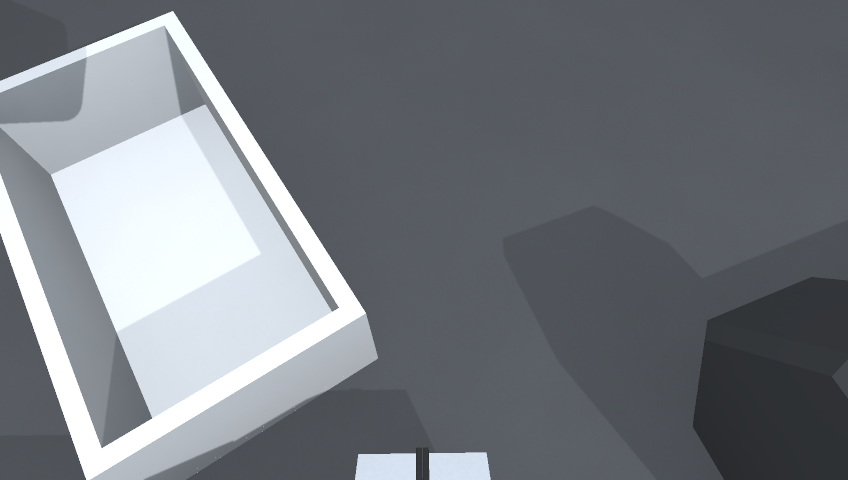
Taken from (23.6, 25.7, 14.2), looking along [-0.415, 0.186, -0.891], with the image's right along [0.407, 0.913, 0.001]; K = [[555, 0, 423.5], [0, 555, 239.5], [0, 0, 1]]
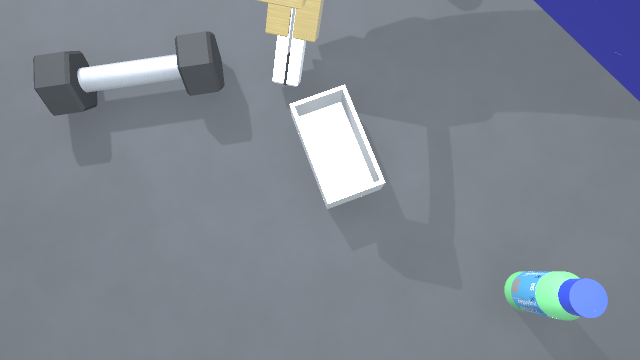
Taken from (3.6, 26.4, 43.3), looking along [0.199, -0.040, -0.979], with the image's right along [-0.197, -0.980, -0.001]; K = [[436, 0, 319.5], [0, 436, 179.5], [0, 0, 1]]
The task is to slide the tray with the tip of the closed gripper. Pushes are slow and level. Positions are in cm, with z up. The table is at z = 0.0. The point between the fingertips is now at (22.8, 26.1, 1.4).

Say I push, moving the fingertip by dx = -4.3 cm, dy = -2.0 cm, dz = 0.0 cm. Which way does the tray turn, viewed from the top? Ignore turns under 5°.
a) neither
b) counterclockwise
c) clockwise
a

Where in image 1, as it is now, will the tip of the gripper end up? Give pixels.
(274, 335)

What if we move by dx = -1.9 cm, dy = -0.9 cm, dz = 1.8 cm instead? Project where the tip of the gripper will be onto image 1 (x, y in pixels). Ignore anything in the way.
(340, 395)
